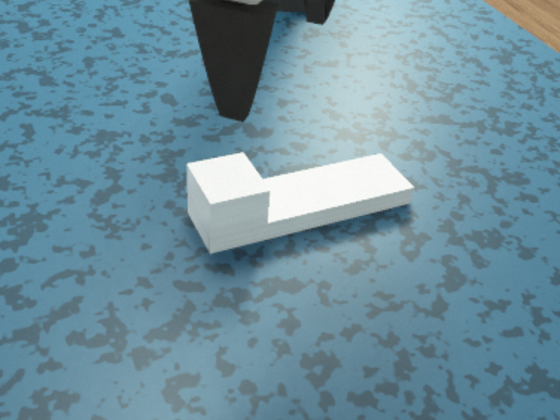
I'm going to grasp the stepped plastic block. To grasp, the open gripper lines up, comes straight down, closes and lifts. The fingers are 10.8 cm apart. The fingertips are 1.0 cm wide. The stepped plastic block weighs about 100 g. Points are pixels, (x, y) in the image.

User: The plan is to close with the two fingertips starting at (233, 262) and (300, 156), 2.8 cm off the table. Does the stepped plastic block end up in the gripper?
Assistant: No
